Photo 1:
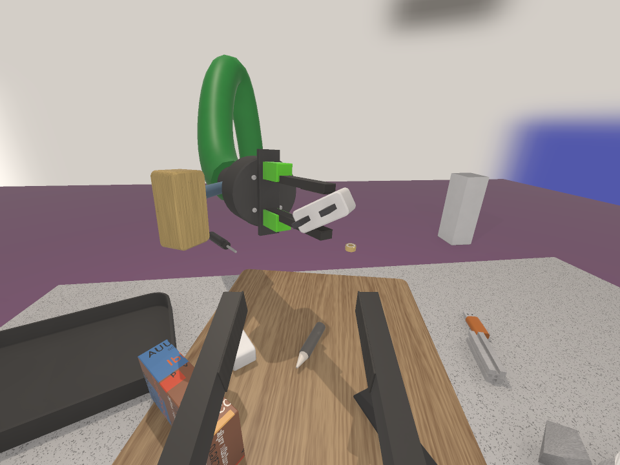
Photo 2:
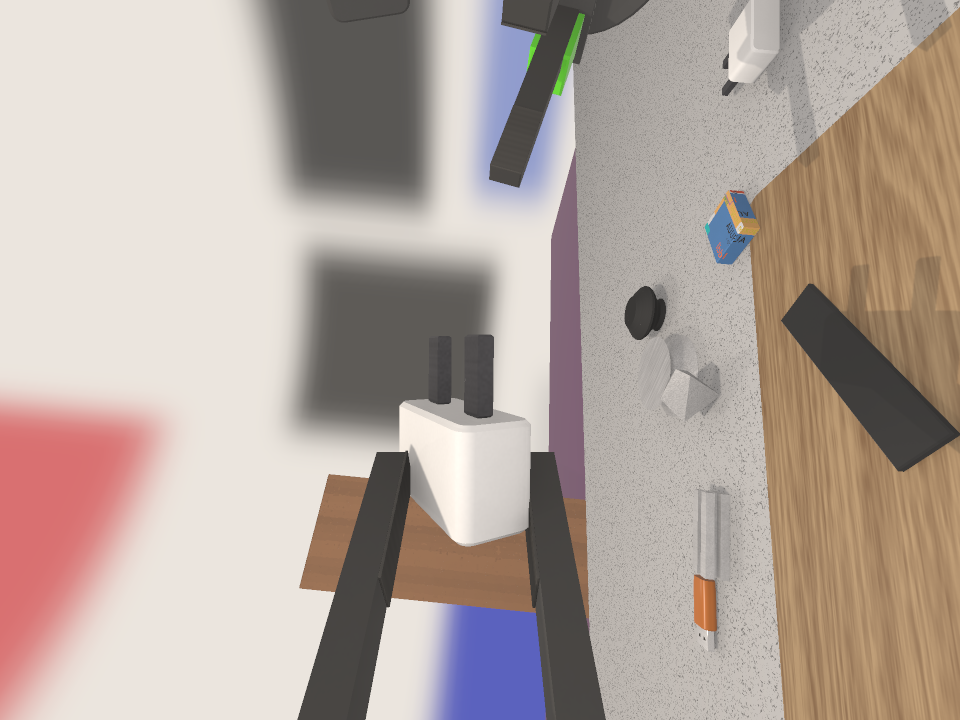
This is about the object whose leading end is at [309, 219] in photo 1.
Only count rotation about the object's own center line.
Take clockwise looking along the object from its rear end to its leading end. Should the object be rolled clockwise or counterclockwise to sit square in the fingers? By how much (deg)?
counterclockwise, 30 degrees
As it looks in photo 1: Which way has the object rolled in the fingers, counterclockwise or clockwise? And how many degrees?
counterclockwise, 30 degrees
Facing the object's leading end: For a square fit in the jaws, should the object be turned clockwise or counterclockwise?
clockwise
